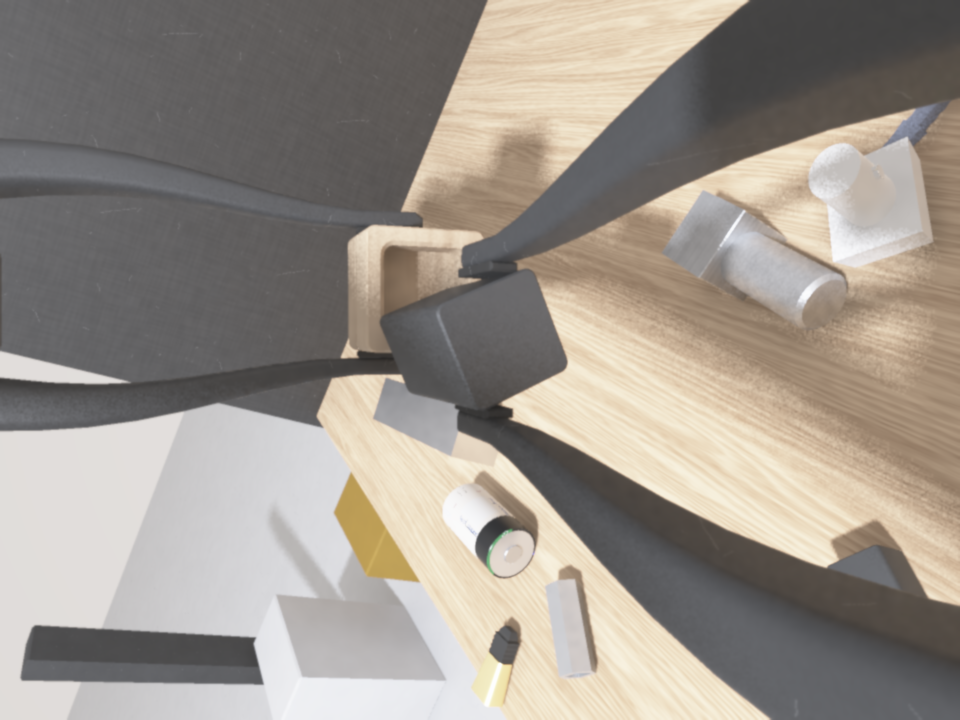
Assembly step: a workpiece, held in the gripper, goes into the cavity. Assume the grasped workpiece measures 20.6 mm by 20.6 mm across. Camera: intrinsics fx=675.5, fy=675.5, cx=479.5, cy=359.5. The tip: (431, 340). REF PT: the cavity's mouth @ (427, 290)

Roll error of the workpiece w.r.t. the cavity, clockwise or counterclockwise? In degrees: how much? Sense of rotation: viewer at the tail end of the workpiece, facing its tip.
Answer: 23° counterclockwise

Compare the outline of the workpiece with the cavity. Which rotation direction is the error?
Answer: Counterclockwise

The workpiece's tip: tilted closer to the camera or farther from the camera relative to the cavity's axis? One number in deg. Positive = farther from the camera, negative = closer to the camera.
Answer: +1

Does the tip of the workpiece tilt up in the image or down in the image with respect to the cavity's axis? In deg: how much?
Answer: 1° down

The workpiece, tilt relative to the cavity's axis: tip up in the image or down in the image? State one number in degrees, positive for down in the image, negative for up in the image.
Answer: +1

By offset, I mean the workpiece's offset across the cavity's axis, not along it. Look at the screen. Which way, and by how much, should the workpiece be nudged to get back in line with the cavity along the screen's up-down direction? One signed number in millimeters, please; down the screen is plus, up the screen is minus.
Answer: -12.5 mm

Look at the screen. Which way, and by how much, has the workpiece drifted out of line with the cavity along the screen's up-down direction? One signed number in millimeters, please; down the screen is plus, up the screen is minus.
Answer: +12.5 mm
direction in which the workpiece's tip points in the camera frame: [-0.36, -0.02, 0.93]
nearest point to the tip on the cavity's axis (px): (433, 289)

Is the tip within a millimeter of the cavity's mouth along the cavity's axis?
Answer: no
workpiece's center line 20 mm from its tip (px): (458, 340)

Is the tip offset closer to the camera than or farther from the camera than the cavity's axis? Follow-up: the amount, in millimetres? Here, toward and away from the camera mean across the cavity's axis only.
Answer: 1.6 mm closer

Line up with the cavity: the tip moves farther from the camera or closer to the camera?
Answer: farther
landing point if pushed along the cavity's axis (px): (425, 340)

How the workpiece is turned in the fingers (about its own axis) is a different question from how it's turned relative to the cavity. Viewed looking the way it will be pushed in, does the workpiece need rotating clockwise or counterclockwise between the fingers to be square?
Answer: clockwise

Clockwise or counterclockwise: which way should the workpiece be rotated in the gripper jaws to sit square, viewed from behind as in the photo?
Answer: Clockwise
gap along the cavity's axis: 4.5 mm
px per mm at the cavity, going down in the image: 4.0
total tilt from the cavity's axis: 1°
